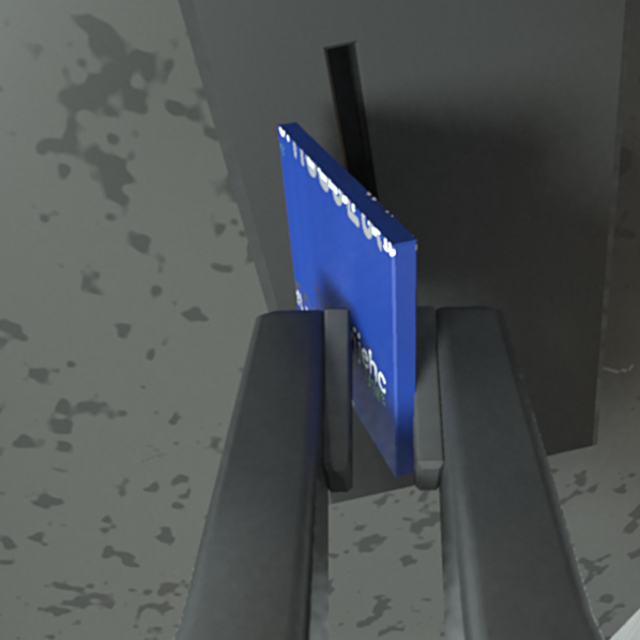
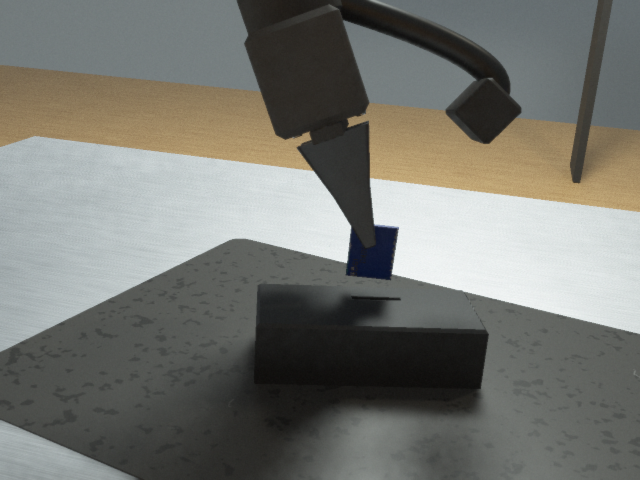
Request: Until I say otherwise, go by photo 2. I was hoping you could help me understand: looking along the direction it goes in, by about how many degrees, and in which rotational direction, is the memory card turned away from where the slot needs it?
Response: 7° clockwise

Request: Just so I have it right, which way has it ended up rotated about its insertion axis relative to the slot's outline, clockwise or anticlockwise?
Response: Clockwise

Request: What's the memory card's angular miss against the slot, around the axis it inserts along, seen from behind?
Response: 7 degrees clockwise

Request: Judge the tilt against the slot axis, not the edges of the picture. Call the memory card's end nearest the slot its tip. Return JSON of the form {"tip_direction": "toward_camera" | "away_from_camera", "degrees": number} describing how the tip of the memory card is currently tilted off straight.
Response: {"tip_direction": "away_from_camera", "degrees": 12}

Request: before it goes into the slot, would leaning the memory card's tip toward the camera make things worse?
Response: no

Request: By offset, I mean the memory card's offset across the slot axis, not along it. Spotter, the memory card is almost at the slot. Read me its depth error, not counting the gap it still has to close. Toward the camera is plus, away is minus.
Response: -8.5 mm

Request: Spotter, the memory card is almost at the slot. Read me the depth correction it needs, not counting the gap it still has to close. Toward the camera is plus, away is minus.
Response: +8.5 mm

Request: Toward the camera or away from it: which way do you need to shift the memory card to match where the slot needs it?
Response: Toward

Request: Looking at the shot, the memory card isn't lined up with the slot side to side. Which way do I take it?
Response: Right

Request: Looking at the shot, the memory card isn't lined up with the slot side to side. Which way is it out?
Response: Left

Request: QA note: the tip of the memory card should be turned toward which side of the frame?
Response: Right

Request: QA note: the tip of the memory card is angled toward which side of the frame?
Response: Left

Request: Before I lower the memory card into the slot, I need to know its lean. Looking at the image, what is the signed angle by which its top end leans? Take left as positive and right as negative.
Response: -2°
